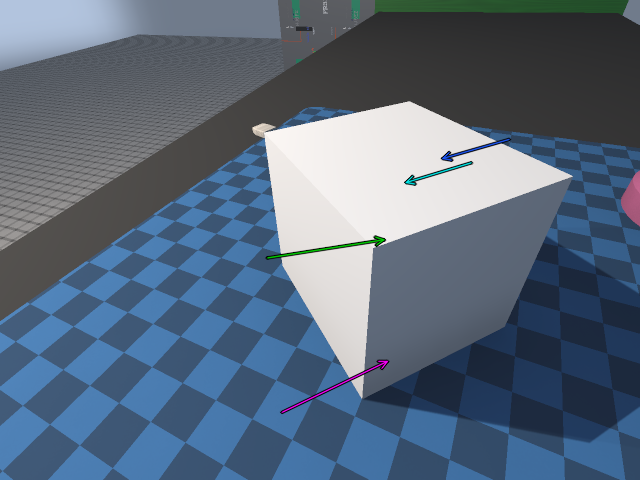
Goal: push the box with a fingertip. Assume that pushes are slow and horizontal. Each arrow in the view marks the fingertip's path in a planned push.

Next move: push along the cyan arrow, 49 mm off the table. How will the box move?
It slides, and turns counterclockwise by about 10° (seen from above).
